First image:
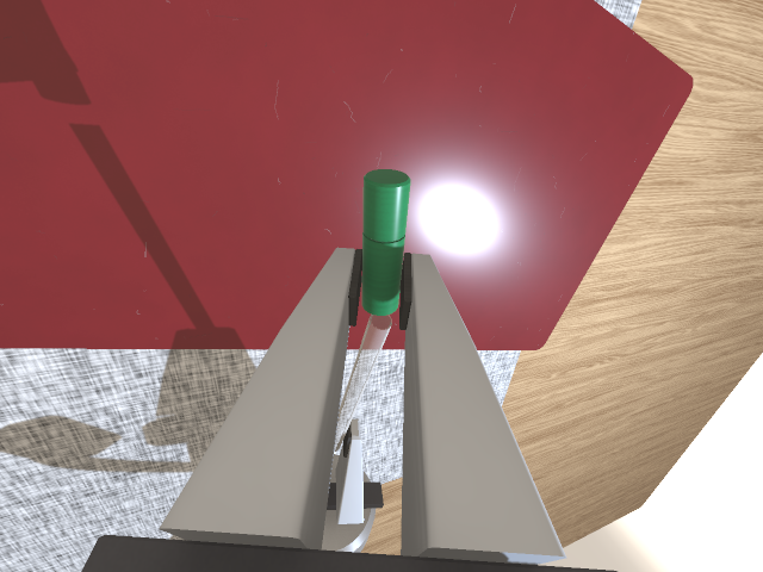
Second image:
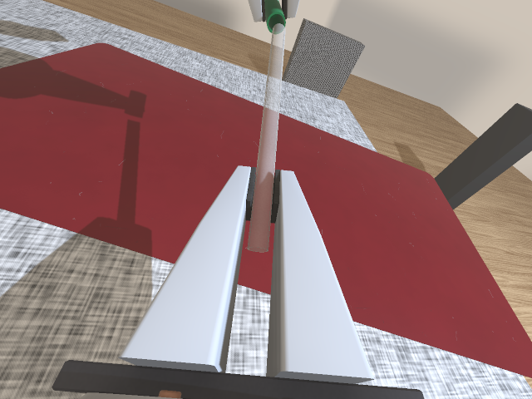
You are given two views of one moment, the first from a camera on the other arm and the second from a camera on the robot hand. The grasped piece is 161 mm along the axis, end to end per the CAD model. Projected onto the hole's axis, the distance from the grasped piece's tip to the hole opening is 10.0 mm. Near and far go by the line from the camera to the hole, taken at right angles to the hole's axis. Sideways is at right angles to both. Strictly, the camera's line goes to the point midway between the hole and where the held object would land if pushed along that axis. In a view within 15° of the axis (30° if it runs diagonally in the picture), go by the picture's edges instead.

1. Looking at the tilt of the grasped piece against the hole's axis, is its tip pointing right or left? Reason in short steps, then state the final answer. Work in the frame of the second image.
Tip at (279, 30)
50 mm back along its center line: (274, 77)
If it were straight, that would be at (289, 64)
The difference has a component of 18.3 px left
At about 1.64 px/mm, that's 18.3 / 1.64 = 11.2 mm
Its back end leans asin(11.2 / 50) = 13° that way, so its tip points right
=> Right
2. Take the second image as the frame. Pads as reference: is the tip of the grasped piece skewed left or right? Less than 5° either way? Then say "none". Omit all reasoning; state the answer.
none
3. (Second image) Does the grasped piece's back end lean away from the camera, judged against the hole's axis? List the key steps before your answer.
Tip at (279, 30)
50 mm back along its center line: (274, 77)
If it were straight, that would be at (289, 64)
The difference has a component of 8.3 px away from the camera
At about 1.56 px/mm, that's 8.3 / 1.56 = 5.3 mm
Its back end leans asin(5.3 / 50) = 6° that way, so its tip points towards the camera
=> Yes
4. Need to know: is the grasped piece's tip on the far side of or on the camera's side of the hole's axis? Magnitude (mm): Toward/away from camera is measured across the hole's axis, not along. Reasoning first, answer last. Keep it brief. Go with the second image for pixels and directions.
The second image: tip at (279, 30), hole at (276, 23)
The first image: tip at (381, 320), hole at (380, 303)
Let g be the gap along the axis, d the offset away from the second image's camera, and s the offset to the right in the second image
s ≈ 0.4 mm
In the second image it looks 4.6 mm out along the axis: 0.34 g + 0.94 d = 4.6
In the first image it looks 6.9 mm out along the axis: 0.76 g - 0.62 d + 0.19 s = 6.9
Solving: g = 10.0 mm, d = 1.3 mm
=> 1.3 mm to the far side
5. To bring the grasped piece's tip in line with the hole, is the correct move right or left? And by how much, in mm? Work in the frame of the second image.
0.4 mm left
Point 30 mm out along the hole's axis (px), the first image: (377, 354)
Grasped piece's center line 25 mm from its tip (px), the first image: (369, 351)
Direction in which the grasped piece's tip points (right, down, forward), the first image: [0.22, -0.66, -0.72]
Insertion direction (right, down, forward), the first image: [0.05, -0.79, -0.61]
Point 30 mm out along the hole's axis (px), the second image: (281, 40)
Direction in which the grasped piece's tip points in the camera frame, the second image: [0.08, -0.91, 0.41]
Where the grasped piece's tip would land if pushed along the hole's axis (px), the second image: (277, 25)
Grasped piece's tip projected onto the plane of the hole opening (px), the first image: (382, 301)
